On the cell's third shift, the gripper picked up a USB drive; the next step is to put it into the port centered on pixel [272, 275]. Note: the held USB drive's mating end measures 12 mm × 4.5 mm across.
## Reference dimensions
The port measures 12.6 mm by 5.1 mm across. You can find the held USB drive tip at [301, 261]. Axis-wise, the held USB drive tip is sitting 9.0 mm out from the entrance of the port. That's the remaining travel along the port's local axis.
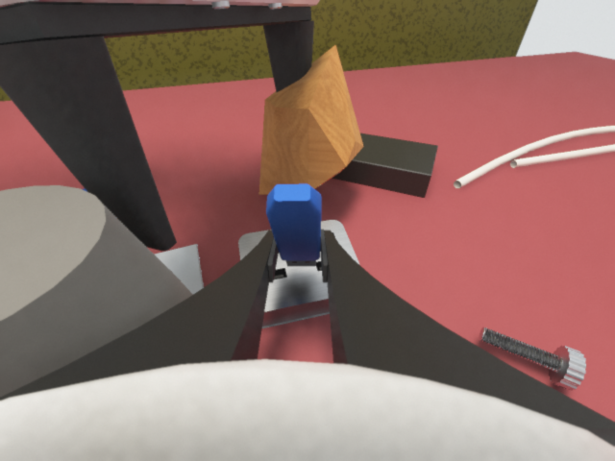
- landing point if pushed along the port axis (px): [301, 273]
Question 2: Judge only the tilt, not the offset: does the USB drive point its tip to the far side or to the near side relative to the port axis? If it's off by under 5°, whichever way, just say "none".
far side
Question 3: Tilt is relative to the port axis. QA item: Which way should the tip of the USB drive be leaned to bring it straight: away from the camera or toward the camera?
The tip should be leaned 15.0° toward the camera.
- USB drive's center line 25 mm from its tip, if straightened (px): [302, 221]
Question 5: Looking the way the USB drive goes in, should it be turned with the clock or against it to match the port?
Against it
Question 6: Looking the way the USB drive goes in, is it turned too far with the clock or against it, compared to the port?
With it
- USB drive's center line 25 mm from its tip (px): [298, 237]
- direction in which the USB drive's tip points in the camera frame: [0.03, 0.42, 0.91]
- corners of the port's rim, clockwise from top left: [257, 272], [285, 267], [287, 277], [258, 282]
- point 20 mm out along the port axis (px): [269, 247]
